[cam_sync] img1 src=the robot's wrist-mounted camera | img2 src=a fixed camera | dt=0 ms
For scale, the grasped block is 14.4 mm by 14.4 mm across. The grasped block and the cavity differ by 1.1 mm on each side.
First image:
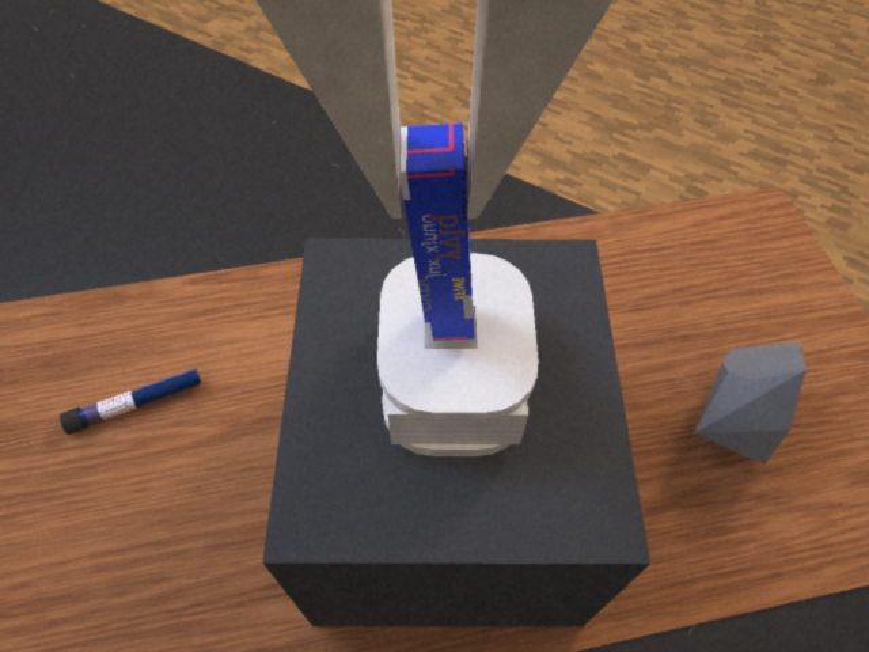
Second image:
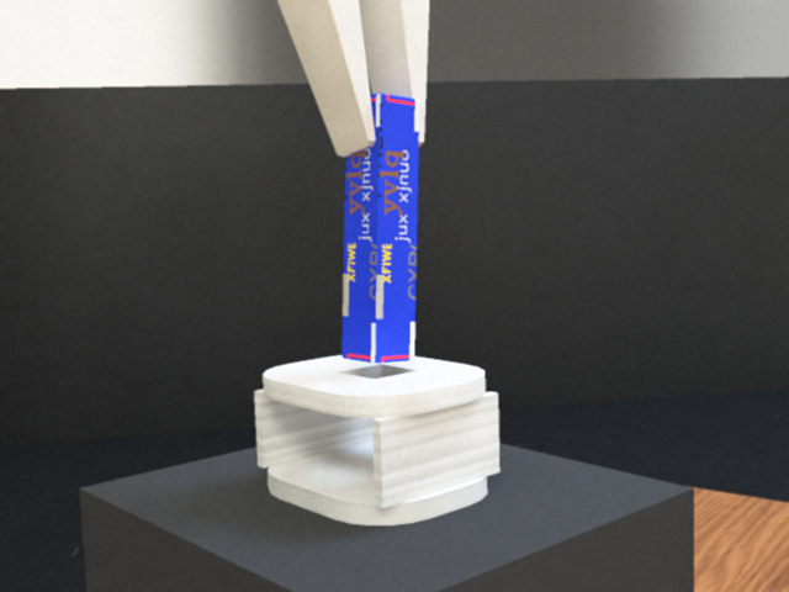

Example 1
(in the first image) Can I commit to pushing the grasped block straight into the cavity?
No. Swing the grasped block's rear end 5.0 degrees right, pivoting on its leading end. Then slide it straight in.
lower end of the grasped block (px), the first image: (450, 320)
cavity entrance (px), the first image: (450, 326)
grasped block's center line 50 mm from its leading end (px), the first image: (439, 214)
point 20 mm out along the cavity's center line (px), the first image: (452, 289)
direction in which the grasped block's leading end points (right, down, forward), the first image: [0.08, 0.53, 0.85]
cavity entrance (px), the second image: (378, 371)
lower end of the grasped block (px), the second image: (377, 359)
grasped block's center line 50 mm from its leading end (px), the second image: (381, 181)
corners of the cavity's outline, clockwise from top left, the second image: (337, 372), (381, 363), (419, 370), (374, 379)
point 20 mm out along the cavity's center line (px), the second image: (375, 301)
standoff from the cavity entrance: 3.3 mm
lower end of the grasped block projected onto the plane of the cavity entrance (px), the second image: (378, 371)
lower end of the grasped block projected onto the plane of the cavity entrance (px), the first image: (450, 326)

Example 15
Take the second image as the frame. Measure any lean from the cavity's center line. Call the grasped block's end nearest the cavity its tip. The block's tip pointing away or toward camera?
toward

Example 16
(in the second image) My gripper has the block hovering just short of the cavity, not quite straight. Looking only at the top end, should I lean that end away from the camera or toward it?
Toward the camera.

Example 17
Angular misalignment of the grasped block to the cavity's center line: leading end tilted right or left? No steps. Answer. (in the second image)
left

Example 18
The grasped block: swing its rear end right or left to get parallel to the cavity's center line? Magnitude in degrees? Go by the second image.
left, 3.1 degrees
